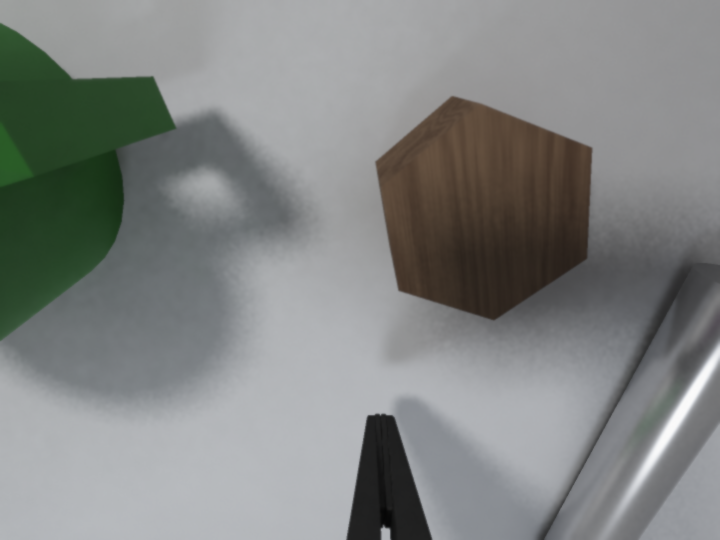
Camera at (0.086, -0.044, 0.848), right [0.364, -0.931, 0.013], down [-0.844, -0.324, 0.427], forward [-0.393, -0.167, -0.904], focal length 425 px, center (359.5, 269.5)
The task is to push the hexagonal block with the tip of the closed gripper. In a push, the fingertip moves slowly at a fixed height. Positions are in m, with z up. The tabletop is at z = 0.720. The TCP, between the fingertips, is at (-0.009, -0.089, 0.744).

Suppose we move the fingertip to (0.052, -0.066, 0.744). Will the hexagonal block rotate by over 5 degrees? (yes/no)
yes

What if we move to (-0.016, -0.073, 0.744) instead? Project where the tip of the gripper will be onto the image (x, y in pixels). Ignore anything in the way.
(326, 424)

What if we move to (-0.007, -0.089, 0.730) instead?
(379, 389)

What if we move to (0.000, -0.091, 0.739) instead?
(395, 393)

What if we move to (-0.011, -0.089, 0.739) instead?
(376, 416)

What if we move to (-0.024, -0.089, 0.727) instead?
(362, 416)
